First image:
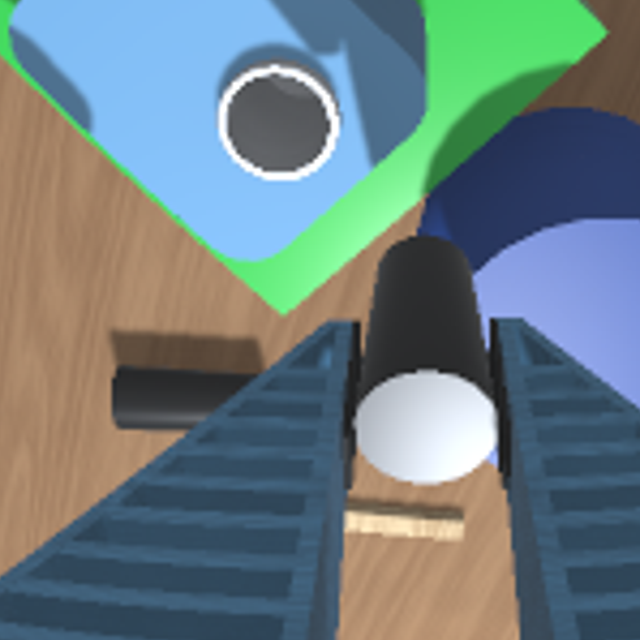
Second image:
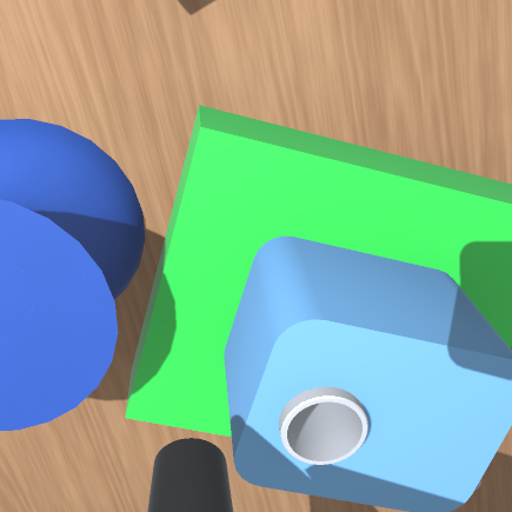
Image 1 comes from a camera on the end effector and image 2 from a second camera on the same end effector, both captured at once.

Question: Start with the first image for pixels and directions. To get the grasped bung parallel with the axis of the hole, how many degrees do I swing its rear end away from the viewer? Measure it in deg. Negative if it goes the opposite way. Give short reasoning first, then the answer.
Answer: If it were straight, the grasped bung would be seen about 29° from end-on
It's seen about 29° from end-on
Its rear end leans 29 - 29 = 0°
Answer: 0
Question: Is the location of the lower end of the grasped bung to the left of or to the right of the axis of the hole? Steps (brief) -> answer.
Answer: Tip at (424, 277), hole at (277, 124)
Gap along the axis ≈ 16.2 mm
Pushed straight in, it lands at (423, 236)
Its miss has a component of 161.1 px to the right
Scale that way ≈ 5.26 px/mm
Offset = 161.1 / 5.26 = 30.6 mm
Answer: right
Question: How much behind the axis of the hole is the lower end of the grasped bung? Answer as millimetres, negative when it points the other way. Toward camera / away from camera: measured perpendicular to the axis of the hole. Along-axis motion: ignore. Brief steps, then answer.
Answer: The first image: tip at (424, 277), hole at (277, 124)
The second image: tip at (190, 466), hole at (324, 432)
Let g be the gap along the axis, d the offset away from the first image's camera, and s the offset to the right in the first image
s ≈ 30.6 mm
In the first image it looks 16.9 mm out along the axis: 0.37 g + 0.91 d - 0.2 s = 16.9
In the second image it looks -0.1 mm out along the axis: 0.69 g - 0.72 d + 0.07 s = -0.1
Solving: g = 16.3 mm, d = 18.7 mm
Answer: 18.7
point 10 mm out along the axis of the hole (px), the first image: (270, 144)
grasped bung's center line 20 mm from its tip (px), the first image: (424, 336)
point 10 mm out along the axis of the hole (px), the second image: (333, 460)
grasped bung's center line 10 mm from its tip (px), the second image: (190, 501)
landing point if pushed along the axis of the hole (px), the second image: (189, 419)
